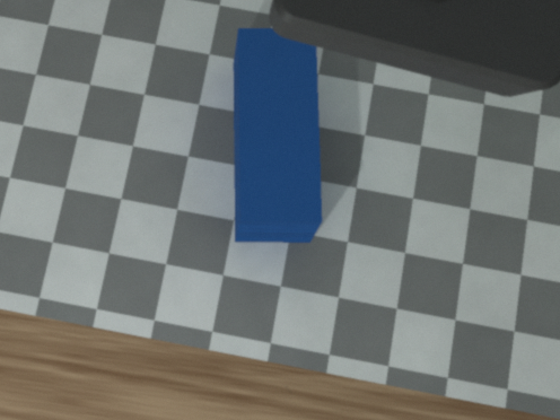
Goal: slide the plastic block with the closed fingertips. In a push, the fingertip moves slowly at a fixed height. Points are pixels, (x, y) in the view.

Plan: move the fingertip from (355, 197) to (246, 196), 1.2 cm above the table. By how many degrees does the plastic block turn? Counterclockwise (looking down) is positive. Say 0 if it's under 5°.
-37
